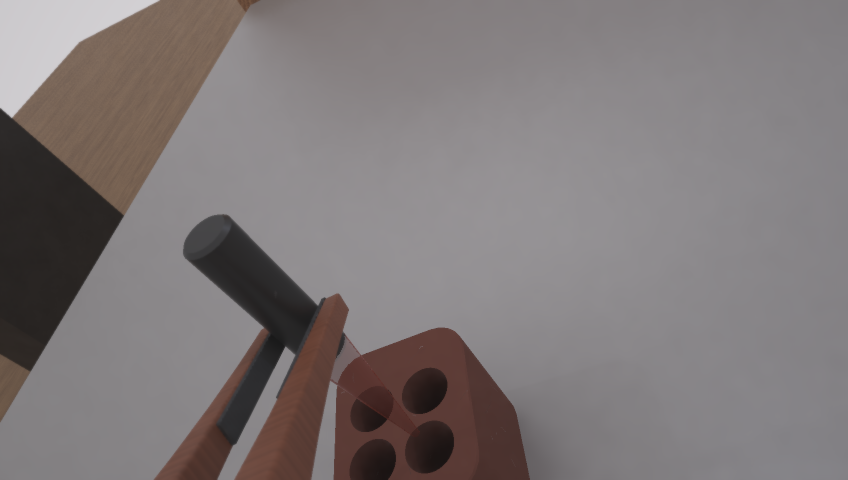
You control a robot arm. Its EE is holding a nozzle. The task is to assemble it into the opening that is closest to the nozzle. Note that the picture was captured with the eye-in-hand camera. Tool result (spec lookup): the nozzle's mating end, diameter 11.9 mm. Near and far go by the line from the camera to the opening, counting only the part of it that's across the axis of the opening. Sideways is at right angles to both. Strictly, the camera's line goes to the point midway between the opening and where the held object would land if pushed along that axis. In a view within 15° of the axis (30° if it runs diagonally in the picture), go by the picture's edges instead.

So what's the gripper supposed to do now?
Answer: It's lined up and straight, so guide it straight in.
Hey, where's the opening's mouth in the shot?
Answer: x=429, y=446
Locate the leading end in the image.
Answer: x=416, y=433
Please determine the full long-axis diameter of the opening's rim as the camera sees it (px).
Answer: 56 px
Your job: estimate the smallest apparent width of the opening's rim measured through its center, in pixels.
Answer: 45 px
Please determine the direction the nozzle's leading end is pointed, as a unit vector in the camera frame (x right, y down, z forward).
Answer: [0.45, 0.63, 0.64]
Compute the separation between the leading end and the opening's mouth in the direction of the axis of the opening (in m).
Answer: 0.007 m
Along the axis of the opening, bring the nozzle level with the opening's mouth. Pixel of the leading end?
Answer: x=426, y=443
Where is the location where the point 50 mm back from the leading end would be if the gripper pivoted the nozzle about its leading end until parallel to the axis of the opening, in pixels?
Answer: x=325, y=347
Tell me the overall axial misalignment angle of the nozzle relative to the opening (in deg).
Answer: 0°
